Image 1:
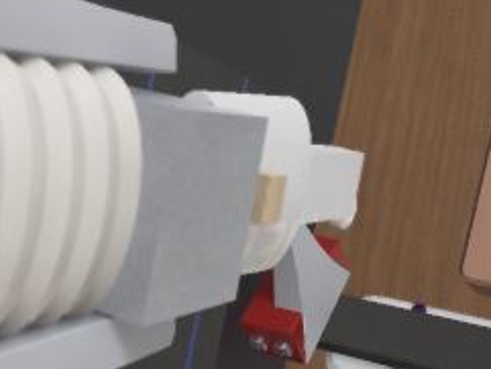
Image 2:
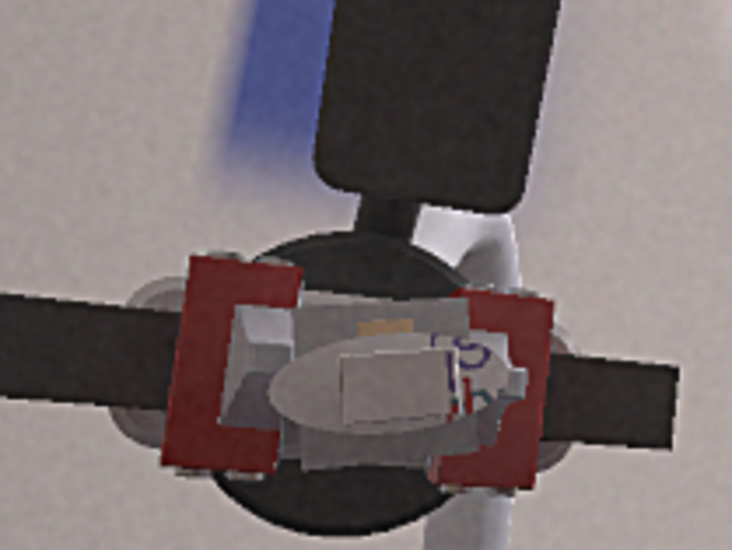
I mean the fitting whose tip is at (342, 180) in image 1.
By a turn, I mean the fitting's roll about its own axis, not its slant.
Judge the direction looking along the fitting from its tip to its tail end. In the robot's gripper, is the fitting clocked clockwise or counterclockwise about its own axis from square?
Counterclockwise
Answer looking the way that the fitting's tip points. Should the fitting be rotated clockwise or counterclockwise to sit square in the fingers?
Counterclockwise
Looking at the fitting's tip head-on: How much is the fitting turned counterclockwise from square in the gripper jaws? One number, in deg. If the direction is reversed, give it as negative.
10.8
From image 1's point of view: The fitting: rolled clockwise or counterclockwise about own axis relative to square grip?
Clockwise
